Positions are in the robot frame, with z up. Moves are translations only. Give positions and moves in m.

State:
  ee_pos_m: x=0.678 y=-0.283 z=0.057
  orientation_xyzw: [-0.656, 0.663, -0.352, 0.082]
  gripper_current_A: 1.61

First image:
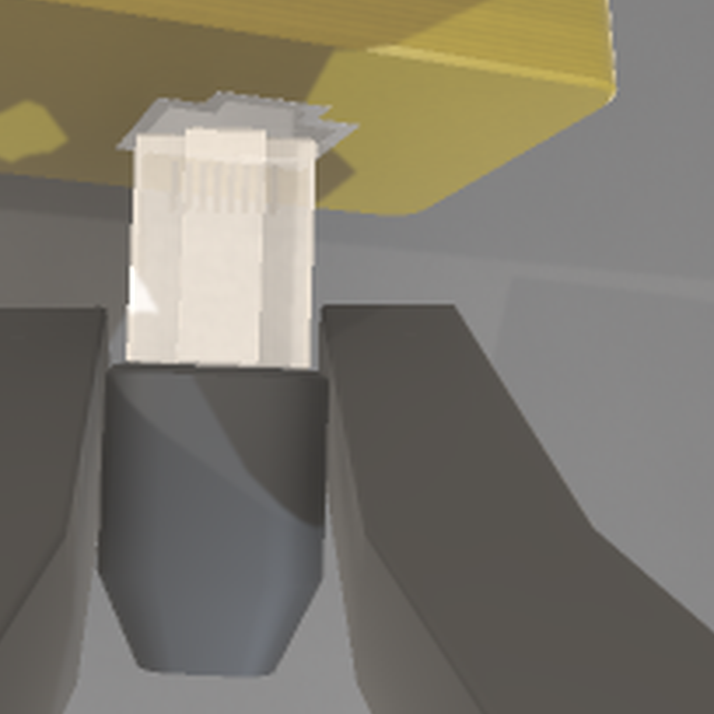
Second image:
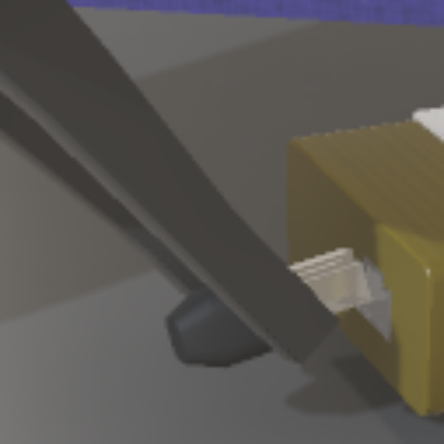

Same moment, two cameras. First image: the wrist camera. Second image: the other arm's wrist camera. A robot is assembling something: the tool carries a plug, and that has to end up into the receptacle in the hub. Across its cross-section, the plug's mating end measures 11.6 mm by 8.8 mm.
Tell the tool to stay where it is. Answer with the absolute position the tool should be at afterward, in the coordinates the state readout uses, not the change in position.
x=0.678 y=-0.283 z=0.057
